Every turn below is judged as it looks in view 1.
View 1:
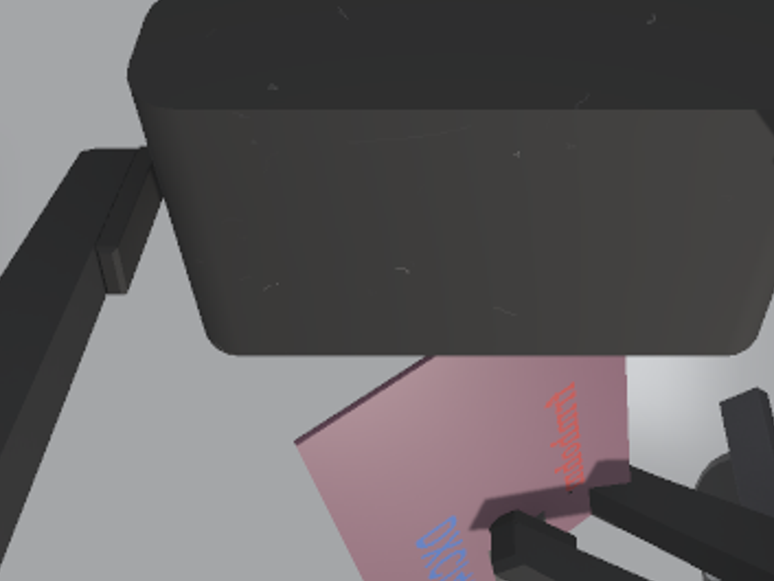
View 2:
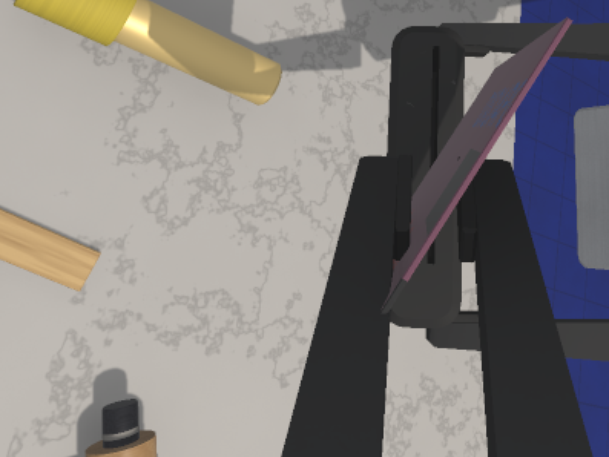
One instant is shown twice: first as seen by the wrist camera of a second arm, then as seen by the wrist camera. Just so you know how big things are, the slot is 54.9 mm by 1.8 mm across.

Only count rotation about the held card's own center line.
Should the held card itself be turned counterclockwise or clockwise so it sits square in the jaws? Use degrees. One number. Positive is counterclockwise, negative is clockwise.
-32
